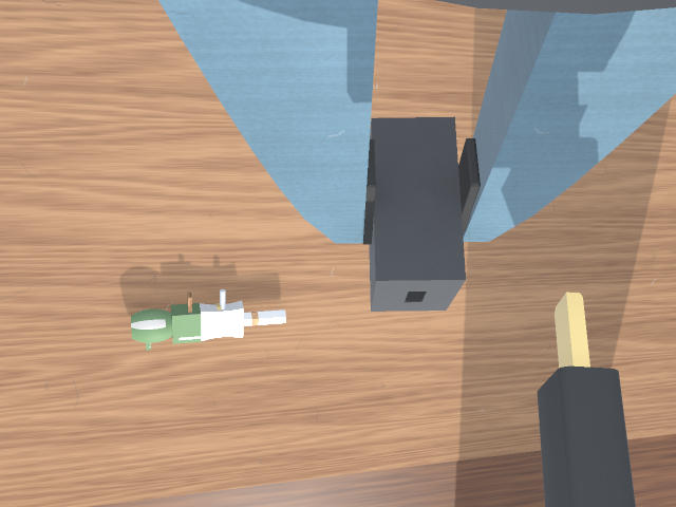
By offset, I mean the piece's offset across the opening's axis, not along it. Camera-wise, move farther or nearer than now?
Nearer
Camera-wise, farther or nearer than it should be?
Farther
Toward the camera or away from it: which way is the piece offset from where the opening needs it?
Away
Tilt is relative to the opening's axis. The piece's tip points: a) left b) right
b
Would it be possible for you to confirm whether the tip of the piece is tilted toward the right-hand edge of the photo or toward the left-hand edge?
It is tilted toward the right-hand edge.
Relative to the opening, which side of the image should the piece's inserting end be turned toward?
Left
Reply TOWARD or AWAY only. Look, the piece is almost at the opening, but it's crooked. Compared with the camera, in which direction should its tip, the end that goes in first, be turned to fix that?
TOWARD
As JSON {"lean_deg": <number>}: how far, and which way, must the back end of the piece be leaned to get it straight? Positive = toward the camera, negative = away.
{"lean_deg": -10}
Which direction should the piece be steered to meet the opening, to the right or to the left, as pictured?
It should be steered to the left.
